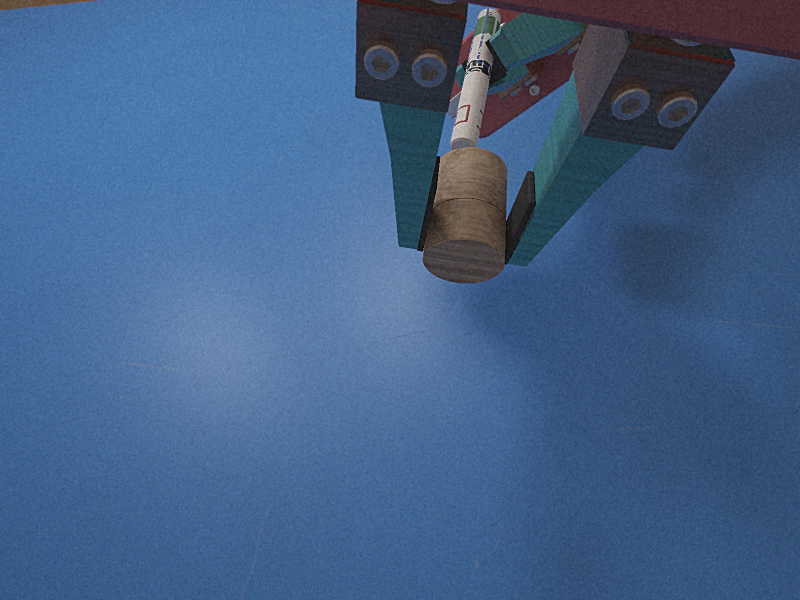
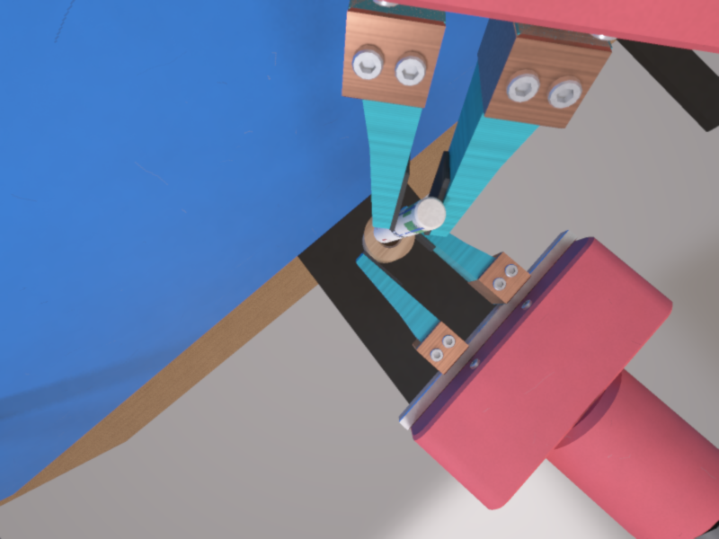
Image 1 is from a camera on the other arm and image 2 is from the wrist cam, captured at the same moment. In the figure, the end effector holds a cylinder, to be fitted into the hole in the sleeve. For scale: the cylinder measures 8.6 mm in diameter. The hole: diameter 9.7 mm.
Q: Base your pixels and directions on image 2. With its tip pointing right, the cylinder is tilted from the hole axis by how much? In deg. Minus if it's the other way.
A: -8
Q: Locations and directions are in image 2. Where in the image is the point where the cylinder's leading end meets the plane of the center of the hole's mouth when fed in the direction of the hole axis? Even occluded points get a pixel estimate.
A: (381, 235)
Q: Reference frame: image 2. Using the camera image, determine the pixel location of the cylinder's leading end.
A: (383, 232)
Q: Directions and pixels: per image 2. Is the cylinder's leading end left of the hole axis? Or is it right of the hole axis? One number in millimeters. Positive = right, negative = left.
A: -3.5
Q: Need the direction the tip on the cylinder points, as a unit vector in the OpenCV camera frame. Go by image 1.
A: [-0.21, 0.92, -0.34]
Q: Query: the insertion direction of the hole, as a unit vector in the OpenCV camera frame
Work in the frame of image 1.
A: [-0.13, 0.88, -0.45]
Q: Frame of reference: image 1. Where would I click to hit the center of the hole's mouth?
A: (470, 174)
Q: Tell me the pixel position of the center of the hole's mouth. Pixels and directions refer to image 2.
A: (389, 235)
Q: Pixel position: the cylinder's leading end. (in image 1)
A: (463, 148)
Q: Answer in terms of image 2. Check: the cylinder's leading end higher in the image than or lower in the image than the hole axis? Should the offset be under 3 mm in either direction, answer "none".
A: none
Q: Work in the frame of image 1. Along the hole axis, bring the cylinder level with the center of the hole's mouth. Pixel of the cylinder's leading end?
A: (460, 179)
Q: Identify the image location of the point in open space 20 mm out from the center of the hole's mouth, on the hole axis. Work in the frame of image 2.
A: (394, 229)
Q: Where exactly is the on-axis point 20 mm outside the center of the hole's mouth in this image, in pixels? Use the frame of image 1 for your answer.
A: (473, 127)
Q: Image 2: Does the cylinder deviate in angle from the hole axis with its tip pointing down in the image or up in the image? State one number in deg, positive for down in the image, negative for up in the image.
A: -1
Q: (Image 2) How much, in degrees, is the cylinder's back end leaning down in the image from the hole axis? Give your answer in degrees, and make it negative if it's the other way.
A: +1
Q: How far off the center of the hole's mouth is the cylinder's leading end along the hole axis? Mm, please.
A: 12.9 mm
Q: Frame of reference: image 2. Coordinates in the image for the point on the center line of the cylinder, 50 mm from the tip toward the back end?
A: (421, 216)
